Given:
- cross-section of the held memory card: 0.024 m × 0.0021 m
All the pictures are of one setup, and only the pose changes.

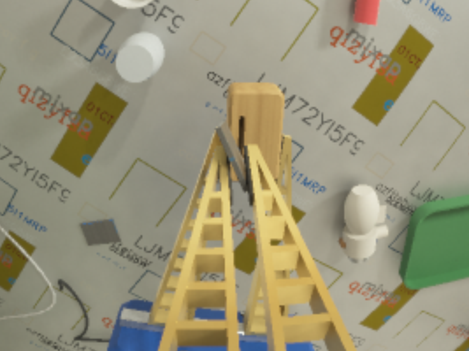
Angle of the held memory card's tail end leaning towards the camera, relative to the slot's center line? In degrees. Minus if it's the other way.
+14.1
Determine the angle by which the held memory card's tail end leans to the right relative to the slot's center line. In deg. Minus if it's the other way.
-2.7
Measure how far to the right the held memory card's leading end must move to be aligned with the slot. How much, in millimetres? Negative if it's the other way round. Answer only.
+2.7
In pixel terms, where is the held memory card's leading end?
(235, 147)
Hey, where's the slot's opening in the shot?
(241, 143)
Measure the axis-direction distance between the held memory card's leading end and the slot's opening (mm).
10.0 mm

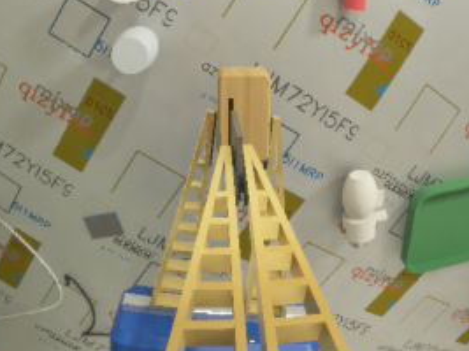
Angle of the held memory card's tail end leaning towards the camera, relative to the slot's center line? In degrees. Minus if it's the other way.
0.0
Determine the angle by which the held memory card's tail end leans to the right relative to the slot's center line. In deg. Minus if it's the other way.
0.0
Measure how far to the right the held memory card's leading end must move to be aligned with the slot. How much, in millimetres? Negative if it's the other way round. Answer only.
0.0
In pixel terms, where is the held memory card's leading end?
(233, 138)
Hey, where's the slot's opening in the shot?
(230, 124)
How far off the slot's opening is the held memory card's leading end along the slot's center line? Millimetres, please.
Can't tell exactly at this size: about 8 to 28 mm. A closer look would settle it.

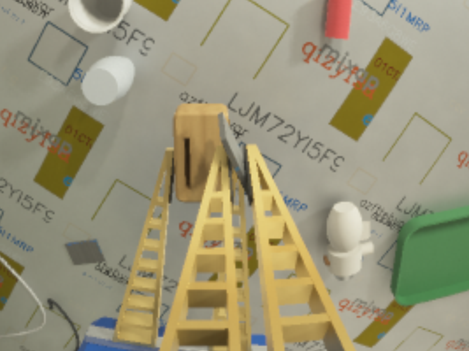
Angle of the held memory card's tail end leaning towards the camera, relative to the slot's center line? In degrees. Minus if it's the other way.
-2.4
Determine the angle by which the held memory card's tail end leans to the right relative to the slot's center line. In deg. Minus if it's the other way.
+1.2
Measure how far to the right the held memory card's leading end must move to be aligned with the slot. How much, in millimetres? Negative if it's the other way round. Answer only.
-18.3
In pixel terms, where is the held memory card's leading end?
(232, 138)
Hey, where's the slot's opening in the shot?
(187, 164)
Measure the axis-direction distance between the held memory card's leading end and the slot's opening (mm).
8.1 mm

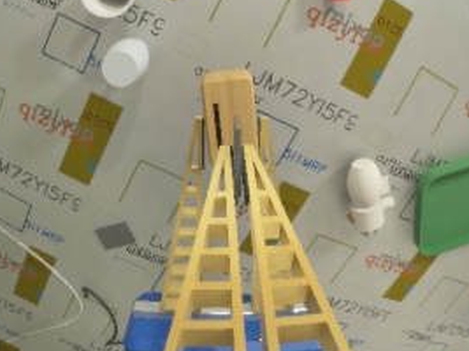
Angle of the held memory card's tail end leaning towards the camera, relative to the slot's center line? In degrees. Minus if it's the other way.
+8.1
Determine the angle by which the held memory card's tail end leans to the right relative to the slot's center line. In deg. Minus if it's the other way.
-1.7
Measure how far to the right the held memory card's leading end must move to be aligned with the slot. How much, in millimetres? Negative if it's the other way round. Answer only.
-6.9
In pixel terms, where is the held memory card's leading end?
(236, 143)
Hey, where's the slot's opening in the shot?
(218, 128)
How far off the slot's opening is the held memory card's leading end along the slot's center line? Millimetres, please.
Can't tell exactly at this size: about 11 to 32 mm. A closer look would settle it.

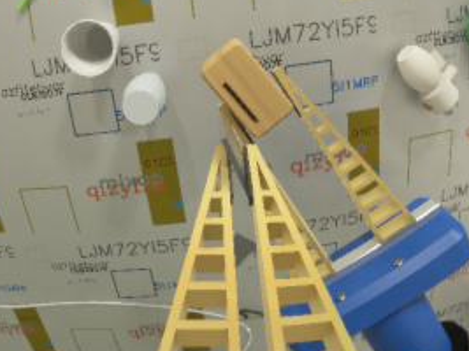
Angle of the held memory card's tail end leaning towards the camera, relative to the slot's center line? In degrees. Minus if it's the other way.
+0.7
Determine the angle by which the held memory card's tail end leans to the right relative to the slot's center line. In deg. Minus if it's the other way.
+0.4
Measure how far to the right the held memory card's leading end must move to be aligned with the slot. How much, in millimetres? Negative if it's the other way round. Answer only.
+7.7
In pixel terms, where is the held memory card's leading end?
(231, 139)
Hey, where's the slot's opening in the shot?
(240, 103)
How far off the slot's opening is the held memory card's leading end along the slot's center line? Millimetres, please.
Can't tell exactly from nearly end-on: about 12 to 32 mm. A look from the side would help.

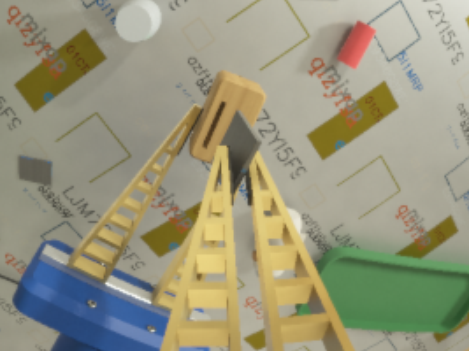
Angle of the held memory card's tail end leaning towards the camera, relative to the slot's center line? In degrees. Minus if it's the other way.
-3.6
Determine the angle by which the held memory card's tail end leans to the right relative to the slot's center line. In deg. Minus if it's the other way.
+5.5
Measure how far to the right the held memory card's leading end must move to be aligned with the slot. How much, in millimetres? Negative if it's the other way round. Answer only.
-4.4
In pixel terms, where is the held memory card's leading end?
(226, 136)
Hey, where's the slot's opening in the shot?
(213, 125)
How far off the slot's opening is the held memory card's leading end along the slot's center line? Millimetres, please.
Can't tell exactly at this size: about 14 to 35 mm. A closer look would settle it.

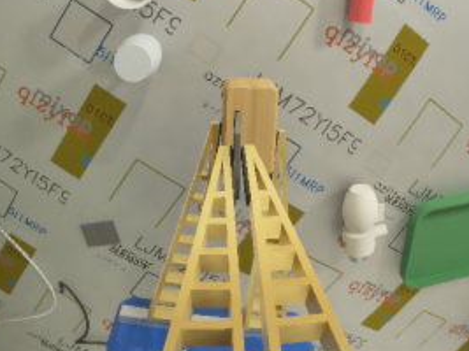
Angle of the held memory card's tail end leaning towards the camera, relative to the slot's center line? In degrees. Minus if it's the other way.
+3.2
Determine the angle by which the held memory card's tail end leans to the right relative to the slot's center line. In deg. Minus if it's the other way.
-4.8
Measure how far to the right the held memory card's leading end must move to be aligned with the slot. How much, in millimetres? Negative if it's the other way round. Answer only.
-0.8
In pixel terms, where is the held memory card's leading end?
(238, 140)
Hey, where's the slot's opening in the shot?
(236, 137)
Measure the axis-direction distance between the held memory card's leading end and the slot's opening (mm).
13.3 mm

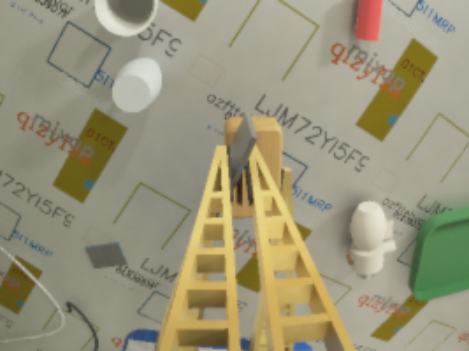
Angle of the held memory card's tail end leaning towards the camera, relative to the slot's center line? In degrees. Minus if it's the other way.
+0.8
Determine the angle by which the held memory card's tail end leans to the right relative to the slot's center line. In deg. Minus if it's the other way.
-0.5
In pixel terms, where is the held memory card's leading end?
(236, 139)
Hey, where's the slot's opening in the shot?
(239, 180)
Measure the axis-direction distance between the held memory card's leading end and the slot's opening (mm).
0.6 mm
